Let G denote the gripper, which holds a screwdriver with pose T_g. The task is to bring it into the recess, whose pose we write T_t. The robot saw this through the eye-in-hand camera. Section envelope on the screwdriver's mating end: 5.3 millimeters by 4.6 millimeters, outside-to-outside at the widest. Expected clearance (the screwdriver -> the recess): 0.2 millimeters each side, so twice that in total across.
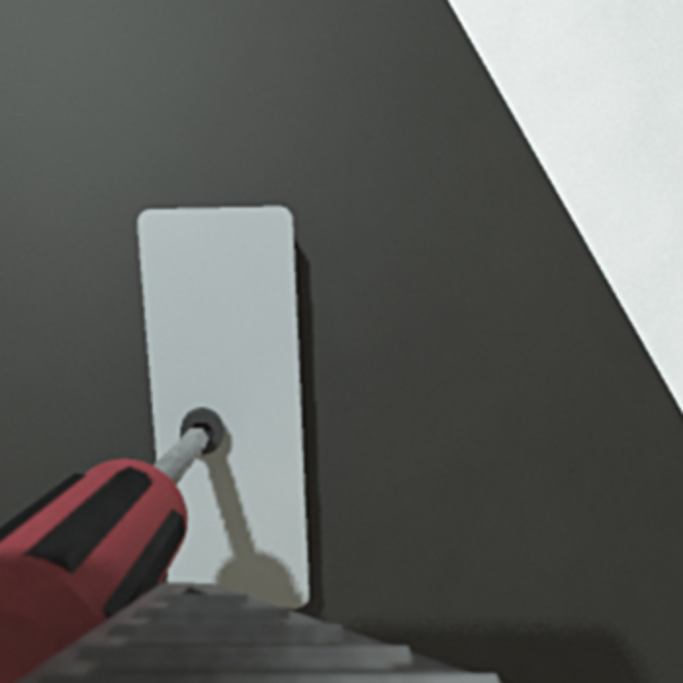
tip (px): (196, 438)
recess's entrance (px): (201, 433)
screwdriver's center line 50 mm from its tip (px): (143, 500)
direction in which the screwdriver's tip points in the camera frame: [0.00, -0.20, 0.98]

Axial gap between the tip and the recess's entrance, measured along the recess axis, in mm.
Hard to tell when looking along the axis: about 1 to 20 mm. A side view would help.
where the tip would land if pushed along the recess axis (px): (197, 433)
